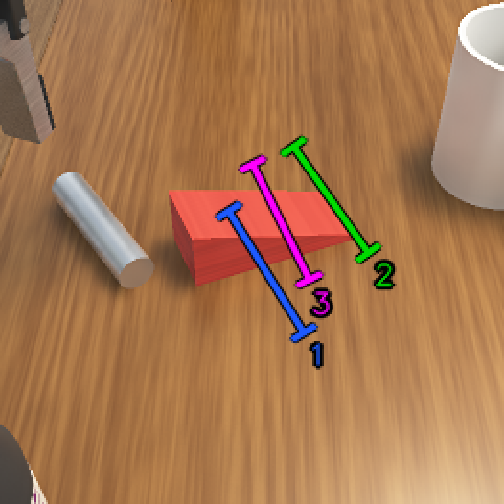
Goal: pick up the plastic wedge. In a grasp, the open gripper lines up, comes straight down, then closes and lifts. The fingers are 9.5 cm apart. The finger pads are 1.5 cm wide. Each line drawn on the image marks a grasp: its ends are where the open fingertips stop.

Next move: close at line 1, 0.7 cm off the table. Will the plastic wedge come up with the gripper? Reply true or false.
true
